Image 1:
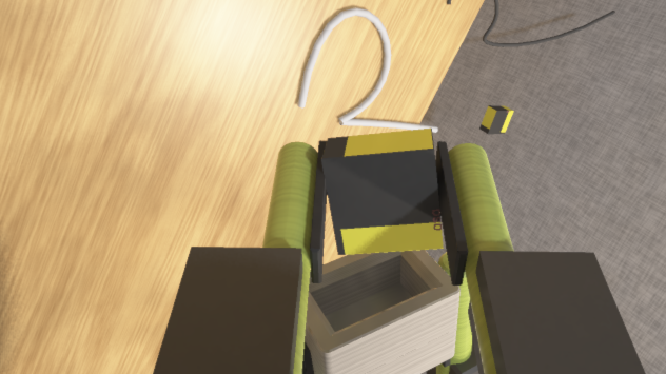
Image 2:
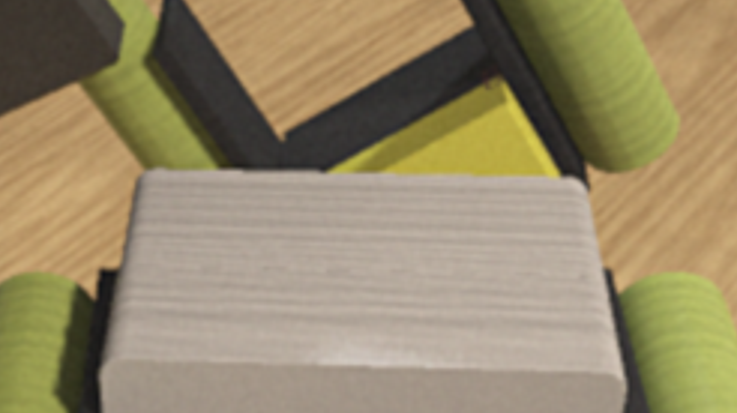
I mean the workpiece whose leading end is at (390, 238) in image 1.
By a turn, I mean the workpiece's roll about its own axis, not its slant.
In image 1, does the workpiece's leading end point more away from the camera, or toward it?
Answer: Away
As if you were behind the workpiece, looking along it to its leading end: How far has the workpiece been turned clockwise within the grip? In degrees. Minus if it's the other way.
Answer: 4
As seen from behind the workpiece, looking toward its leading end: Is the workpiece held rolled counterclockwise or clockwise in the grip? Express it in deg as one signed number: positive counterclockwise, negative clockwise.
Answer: -4
